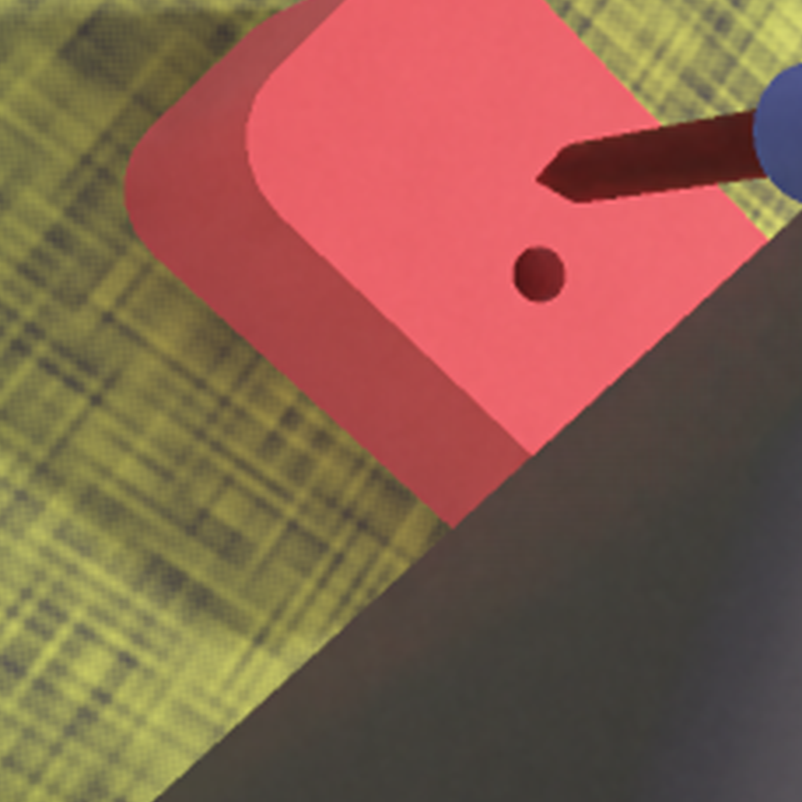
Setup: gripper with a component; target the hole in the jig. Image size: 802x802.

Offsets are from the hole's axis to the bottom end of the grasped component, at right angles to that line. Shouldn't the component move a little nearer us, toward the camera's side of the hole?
No
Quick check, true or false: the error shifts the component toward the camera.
True
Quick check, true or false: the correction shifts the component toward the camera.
False
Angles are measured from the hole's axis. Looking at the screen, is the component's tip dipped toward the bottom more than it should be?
No
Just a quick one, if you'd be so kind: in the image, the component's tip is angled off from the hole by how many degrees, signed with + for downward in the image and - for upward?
-3°
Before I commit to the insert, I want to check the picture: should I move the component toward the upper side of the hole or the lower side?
Move it toward the lower side in the picture.
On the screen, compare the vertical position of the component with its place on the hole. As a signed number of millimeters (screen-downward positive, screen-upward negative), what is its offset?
-7.5 mm
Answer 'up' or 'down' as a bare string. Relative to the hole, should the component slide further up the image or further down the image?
down
